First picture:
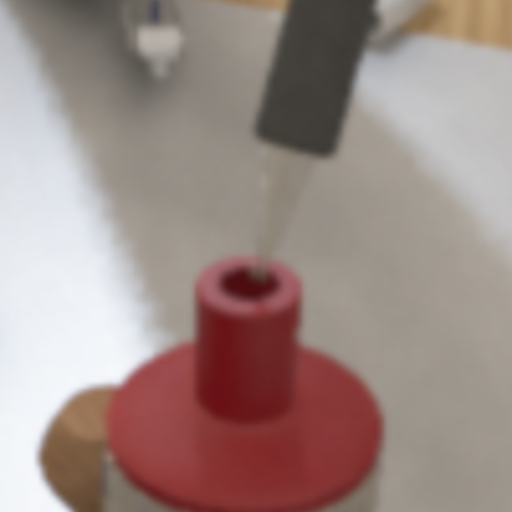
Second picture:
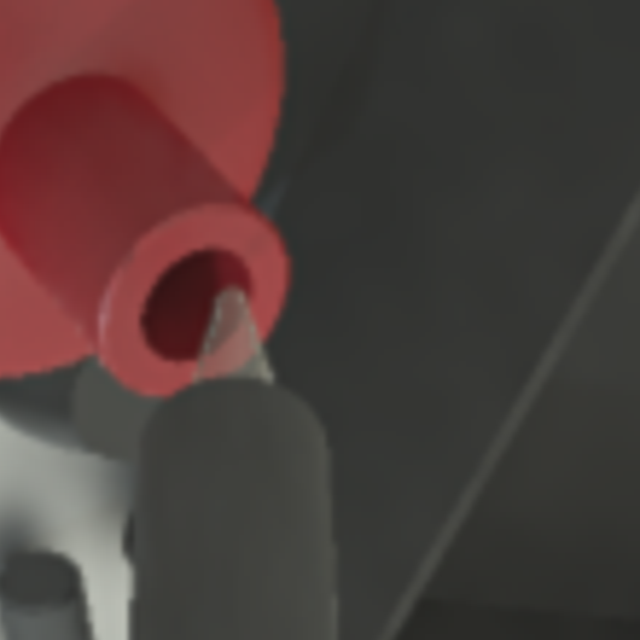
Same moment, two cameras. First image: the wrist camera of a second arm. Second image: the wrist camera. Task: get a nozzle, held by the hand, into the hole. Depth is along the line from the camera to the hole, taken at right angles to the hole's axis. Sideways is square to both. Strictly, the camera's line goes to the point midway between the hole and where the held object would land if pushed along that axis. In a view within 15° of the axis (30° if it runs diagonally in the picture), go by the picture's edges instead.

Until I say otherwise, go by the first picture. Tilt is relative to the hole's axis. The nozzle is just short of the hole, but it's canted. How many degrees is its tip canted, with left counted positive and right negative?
+13°
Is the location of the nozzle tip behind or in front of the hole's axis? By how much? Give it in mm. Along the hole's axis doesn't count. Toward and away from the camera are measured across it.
2.1 mm in front
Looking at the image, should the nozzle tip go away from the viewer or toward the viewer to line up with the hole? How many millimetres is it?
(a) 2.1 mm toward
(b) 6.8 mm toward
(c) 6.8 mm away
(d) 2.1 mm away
d
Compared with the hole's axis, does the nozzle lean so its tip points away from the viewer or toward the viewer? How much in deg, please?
27° toward
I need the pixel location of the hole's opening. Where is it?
[249, 283]
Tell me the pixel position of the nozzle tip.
[258, 276]
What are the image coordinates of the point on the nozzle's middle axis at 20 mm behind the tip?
[292, 150]
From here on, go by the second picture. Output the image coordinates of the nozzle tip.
[232, 297]
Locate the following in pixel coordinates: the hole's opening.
[197, 306]
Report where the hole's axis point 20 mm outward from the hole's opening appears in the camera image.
[328, 453]
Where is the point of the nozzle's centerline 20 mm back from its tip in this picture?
[232, 448]
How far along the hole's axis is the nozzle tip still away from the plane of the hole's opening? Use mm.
2.8 mm
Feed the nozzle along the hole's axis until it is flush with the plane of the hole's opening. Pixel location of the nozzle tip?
[215, 278]
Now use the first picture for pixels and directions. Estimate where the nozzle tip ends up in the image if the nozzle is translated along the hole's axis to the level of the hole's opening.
[258, 291]
